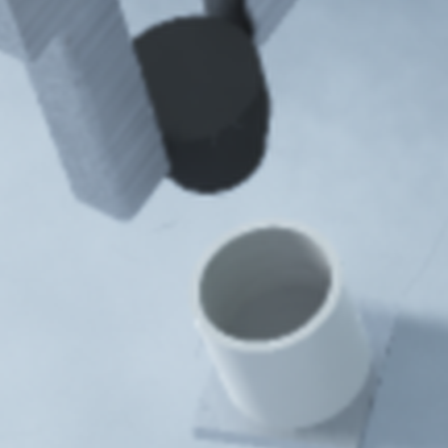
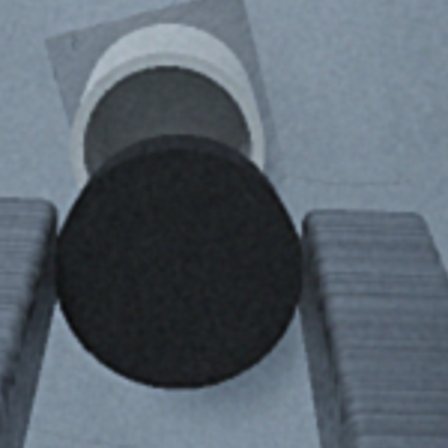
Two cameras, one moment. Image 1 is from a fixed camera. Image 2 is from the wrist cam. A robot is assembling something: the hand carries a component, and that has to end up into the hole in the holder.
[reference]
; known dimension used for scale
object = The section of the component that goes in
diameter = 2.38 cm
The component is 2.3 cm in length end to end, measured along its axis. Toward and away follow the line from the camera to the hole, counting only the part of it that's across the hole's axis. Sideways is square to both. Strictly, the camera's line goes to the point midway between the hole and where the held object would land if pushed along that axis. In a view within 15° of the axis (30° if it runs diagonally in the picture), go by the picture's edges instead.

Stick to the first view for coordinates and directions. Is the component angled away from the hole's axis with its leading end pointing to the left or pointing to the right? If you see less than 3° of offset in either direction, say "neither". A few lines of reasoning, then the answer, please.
Leading end at (214, 150)
20 mm back along its center line: (188, 86)
If it were straight, that would be at (188, 86)
The difference has a component of 0.0 px to the right
At about 6.26 px/mm, that's 0.0 / 6.26 = 0.0 mm
Its tail end leans asin(0.0 / 20) = 0° that way
Final answer: neither
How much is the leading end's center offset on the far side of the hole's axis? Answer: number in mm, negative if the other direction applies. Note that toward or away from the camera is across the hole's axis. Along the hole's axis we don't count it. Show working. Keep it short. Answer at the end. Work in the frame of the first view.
Leading end at (214, 150), hole at (265, 283)
Gap along the axis ≈ 42.8 mm
Pushed straight in, it lands at (264, 273)
Its miss has a component of 10.5 px further from the camera
Scale that way ≈ 4.61 px/mm
Offset = 10.5 / 4.61 = 2.3 mm
Final answer: 2.3
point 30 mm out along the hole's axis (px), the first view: (231, 199)
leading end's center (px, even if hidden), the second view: (179, 217)
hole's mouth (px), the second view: (167, 151)
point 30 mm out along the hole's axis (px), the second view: (165, 202)
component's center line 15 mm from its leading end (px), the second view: (179, 253)
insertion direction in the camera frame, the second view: [-0.04, -0.37, 0.93]
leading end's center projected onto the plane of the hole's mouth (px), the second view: (180, 141)
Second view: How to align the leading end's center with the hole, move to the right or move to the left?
left
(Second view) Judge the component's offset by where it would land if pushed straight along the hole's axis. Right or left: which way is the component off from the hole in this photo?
It's off to the right.
